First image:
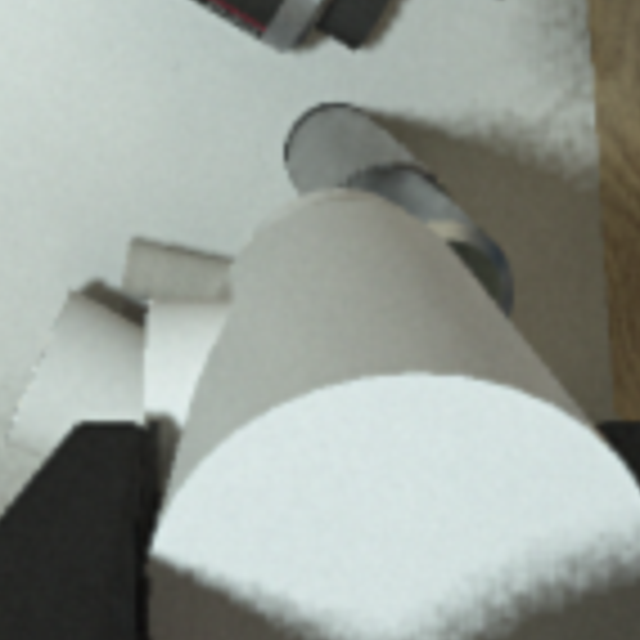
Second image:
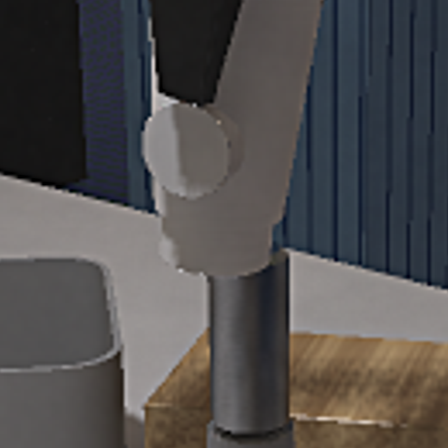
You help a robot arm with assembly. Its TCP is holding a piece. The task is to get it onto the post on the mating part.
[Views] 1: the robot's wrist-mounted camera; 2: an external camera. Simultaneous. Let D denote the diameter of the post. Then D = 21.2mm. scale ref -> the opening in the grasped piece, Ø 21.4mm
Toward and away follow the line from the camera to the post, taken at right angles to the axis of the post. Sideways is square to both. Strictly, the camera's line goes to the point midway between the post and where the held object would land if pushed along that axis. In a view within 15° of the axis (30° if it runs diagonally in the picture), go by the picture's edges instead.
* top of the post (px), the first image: (440, 301)
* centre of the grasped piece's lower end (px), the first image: (335, 288)
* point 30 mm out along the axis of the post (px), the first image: (488, 368)
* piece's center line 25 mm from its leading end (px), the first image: (351, 366)
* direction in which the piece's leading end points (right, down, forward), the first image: [0.02, -0.47, 0.88]
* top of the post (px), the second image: (247, 247)
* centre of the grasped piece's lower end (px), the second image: (215, 256)
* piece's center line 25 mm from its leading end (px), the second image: (222, 161)
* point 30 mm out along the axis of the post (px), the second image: (245, 133)
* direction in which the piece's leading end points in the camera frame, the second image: [-0.08, 0.86, 0.50]
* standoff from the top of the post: 1.8 mm
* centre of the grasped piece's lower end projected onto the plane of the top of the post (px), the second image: (215, 263)
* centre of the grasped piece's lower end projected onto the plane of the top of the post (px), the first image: (333, 285)
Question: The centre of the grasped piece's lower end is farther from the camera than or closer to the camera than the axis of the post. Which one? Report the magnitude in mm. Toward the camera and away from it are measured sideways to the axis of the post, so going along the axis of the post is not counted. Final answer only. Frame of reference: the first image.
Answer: 9.4 mm closer
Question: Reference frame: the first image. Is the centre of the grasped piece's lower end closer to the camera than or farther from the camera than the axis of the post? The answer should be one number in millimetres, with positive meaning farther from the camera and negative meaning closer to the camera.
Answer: -9.4
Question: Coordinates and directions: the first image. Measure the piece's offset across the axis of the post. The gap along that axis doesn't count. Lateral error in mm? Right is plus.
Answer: -11.3 mm
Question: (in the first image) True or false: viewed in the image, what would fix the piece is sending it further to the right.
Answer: True
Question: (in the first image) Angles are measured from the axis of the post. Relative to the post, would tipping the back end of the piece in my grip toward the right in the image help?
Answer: Yes
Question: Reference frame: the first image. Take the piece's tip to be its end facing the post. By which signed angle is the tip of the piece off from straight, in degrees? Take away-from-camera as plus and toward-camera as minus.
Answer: -5°
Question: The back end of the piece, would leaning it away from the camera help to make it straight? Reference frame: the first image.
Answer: No
